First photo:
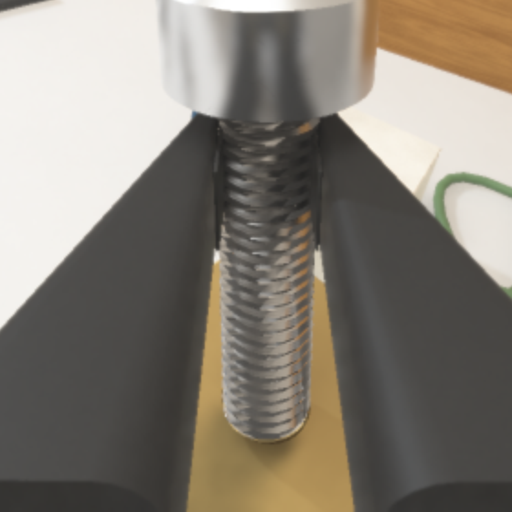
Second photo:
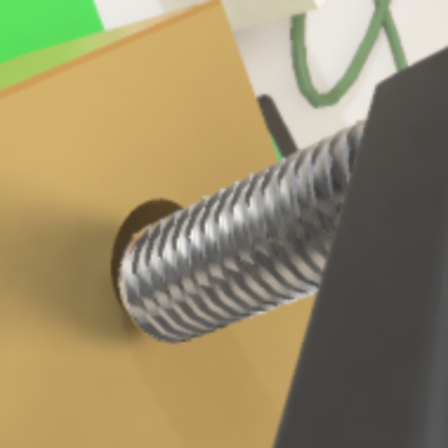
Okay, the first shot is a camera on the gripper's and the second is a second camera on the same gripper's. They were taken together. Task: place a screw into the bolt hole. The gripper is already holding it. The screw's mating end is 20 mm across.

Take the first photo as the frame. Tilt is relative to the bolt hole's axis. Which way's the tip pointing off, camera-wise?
Toward the camera.

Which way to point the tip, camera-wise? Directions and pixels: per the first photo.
Away from the camera.

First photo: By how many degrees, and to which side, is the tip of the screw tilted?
11.7° to the right

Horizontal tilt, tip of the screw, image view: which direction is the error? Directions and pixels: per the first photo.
Right

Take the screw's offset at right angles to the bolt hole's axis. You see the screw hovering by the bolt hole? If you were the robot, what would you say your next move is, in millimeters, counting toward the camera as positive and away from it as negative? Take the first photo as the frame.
-4.0 mm

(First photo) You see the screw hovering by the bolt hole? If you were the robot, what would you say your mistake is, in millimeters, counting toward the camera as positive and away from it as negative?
+4.0 mm

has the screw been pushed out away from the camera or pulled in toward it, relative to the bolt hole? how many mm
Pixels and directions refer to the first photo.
pulled in toward the camera, 4.0 mm
